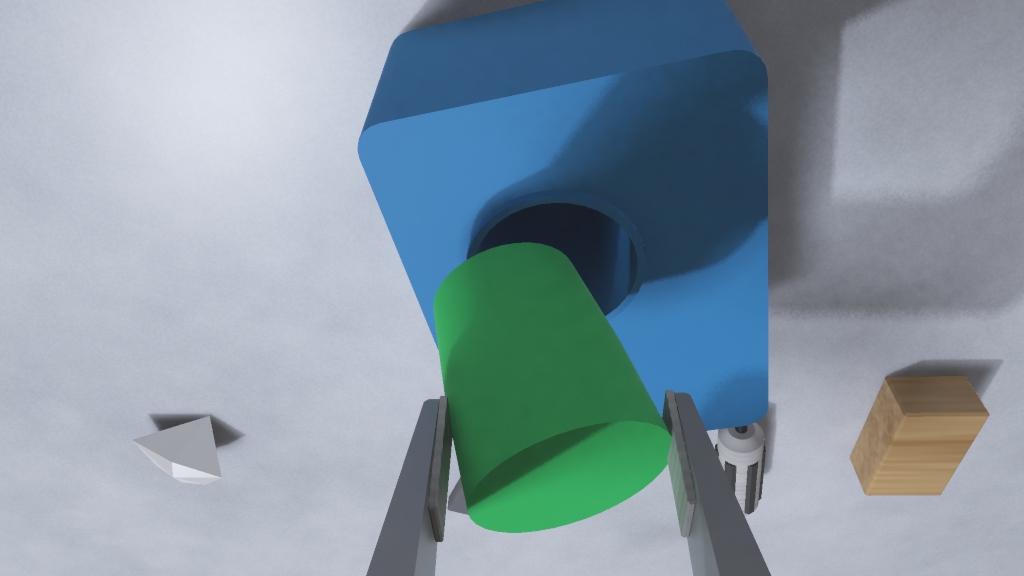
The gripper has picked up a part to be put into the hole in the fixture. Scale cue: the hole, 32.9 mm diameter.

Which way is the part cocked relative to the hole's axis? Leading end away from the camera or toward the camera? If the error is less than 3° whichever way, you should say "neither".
toward
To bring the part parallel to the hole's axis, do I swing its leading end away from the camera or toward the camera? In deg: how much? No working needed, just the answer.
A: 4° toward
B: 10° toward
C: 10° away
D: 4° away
C
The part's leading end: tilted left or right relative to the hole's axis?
left
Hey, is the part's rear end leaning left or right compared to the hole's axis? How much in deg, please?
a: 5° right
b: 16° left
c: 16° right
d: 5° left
c
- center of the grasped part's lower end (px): [505, 295]
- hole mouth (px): [555, 271]
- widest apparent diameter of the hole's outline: 163 px
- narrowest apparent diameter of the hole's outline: 127 px
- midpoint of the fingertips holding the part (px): [556, 410]
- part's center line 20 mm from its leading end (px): [535, 379]
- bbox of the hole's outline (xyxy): [474, 203, 637, 330]
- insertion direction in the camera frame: [0.01, -0.65, 0.76]
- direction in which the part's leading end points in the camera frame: [-0.27, -0.74, 0.62]
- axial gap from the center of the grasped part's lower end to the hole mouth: 7.5 mm
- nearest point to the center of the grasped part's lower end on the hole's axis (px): [557, 295]
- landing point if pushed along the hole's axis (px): [506, 271]
